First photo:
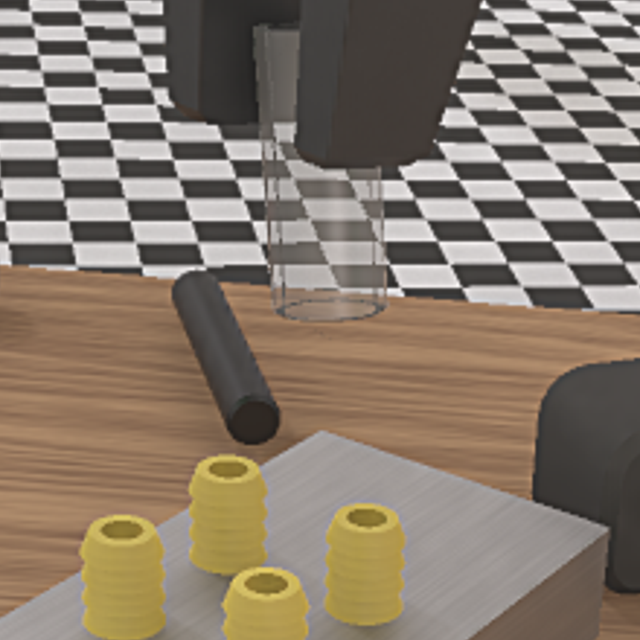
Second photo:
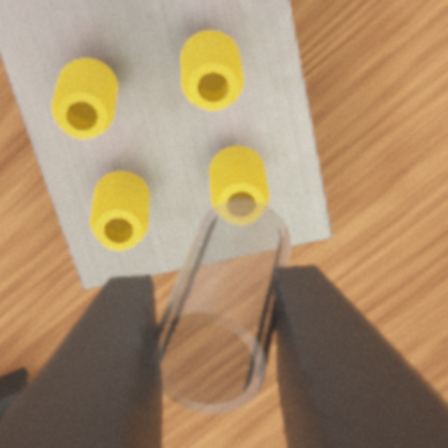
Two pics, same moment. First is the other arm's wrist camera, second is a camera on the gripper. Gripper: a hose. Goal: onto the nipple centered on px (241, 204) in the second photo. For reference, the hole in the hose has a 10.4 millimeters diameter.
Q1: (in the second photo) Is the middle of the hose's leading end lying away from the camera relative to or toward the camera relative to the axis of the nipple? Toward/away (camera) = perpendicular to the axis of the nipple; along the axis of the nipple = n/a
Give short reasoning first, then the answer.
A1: The second photo: leading end at [244, 242], nipple at [241, 204]
The first photo: leading end at [330, 309], nipple at [266, 583]
Let g be the gap along the axis, d the offset away from the second photo's camera, and s the offset to the right in the second photo
s ≈ -0.3 mm
In the second photo it looks 5.1 mm out along the axis: 0.47 g + 0.88 d = 5.1
In the first photo it looks 31.0 mm out along the axis: 0.87 g - 0.37 d - 0.32 s = 31.0
Solving: g = 31.0 mm, d = -10.7 mm
So: Toward
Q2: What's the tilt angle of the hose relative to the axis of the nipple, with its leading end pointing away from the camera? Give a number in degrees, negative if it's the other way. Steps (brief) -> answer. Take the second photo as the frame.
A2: Leading end at [244, 242]
30 mm back along its center line: [207, 361]
If it were straight, that would be at [260, 378]
The difference has a component of 19.4 px toward the camera
At about 7.34 px/mm, that's 19.4 / 7.34 = 2.6 mm
Its rear end leans asin(2.6 / 30) = 5° that way, so its leading end points away from the camera
So: 5
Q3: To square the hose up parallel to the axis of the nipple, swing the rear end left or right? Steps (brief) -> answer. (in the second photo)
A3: Leading end at [244, 242]
30 mm back along its center line: [207, 361]
If it were straight, that would be at [260, 378]
The difference has a component of 50.4 px left
At about 9.19 px/mm, that's 50.4 / 9.19 = 5.5 mm
Its rear end leans asin(5.5 / 30) = 11° that way, so its leading end points right
So: Right
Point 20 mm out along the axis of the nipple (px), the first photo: [268, 427]
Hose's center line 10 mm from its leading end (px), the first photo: [325, 220]
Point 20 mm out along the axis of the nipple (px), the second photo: [248, 266]
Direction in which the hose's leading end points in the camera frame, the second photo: [0.12, -0.47, 0.87]
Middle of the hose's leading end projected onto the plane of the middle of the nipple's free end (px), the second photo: [232, 146]
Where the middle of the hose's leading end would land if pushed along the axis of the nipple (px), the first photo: [323, 551]
